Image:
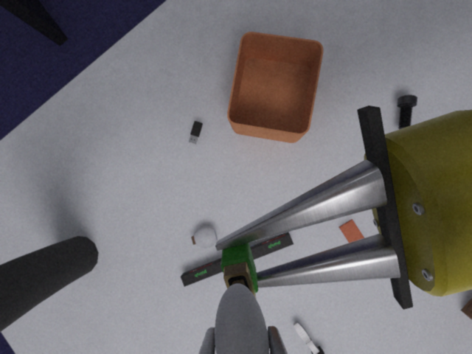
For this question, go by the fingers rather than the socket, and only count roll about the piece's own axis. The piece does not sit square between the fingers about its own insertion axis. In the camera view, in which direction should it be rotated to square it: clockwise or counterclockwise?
Clockwise

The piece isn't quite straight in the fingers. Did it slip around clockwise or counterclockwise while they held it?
It slipped around counterclockwise, 13 degrees.

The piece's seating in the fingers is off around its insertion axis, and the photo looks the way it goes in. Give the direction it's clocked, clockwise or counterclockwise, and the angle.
counterclockwise, 13°
